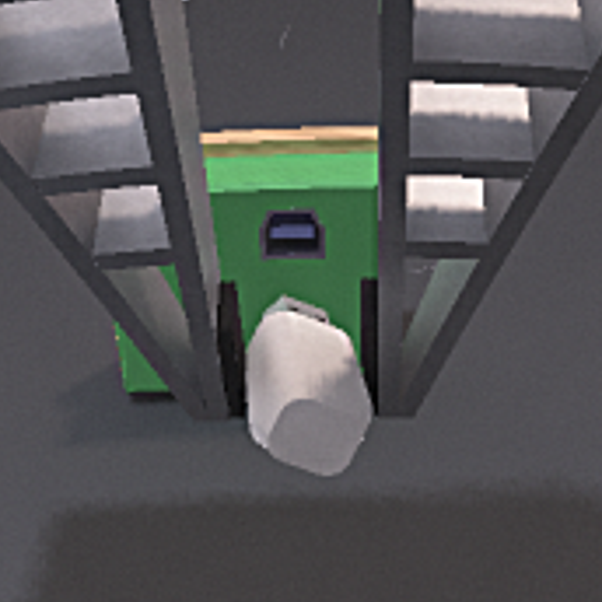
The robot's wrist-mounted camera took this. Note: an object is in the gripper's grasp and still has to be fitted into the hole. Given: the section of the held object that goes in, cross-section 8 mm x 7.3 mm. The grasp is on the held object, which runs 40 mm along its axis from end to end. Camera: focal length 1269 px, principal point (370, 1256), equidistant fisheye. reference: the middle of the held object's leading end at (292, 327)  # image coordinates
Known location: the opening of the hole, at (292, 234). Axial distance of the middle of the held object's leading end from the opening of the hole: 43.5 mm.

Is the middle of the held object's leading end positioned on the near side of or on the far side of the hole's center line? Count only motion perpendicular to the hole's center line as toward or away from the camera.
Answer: near side

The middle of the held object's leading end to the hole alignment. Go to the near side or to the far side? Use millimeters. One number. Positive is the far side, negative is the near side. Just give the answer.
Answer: 6.8

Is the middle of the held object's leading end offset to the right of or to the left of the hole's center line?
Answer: right

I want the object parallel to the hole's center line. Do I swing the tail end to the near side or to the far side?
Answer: far side

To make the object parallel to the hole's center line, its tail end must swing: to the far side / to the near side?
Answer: far side

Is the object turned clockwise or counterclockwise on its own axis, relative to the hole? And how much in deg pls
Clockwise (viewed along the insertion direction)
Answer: clockwise, 27°

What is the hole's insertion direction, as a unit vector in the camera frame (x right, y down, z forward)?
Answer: [0.00, -0.95, 0.32]

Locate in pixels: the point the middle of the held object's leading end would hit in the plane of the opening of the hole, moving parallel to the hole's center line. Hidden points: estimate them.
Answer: (305, 197)
